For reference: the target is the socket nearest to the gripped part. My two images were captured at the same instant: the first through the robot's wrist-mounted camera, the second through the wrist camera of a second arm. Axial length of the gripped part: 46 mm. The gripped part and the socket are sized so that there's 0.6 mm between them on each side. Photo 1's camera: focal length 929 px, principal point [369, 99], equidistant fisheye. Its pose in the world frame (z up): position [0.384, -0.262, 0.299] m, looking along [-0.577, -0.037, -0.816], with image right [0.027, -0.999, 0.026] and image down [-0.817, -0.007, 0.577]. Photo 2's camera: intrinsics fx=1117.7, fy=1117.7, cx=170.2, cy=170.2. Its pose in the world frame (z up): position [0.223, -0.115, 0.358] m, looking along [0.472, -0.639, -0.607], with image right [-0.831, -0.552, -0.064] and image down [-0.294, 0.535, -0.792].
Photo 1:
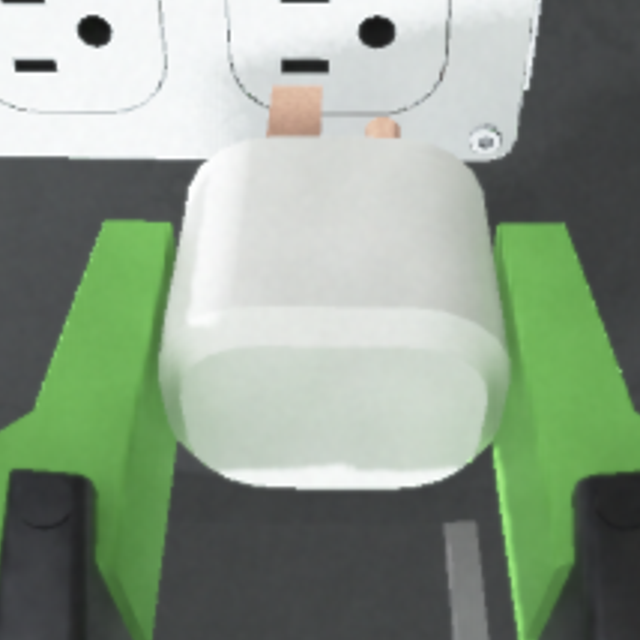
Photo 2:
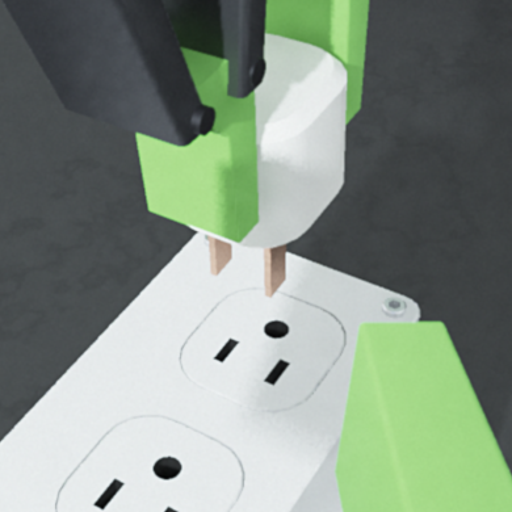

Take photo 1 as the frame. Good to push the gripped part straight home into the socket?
Yes. It's lined up and straight, so push it straight in.
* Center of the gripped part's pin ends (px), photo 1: [337, 129]
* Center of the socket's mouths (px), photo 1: [338, 31]
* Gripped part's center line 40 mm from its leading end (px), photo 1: [334, 374]
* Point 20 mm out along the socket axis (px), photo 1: [338, 108]
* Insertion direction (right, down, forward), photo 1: [-0.03, -0.58, 0.82]
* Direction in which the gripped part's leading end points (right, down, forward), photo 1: [-0.02, -0.58, 0.82]
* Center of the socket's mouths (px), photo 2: [263, 346]
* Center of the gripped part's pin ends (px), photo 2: [260, 263]
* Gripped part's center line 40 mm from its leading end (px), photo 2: [256, 104]
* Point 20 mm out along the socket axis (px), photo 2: [261, 279]
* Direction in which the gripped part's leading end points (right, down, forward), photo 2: [0.07, 0.79, 0.61]
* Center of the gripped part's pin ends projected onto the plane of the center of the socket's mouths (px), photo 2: [262, 346]
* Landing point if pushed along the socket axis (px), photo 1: [338, 31]
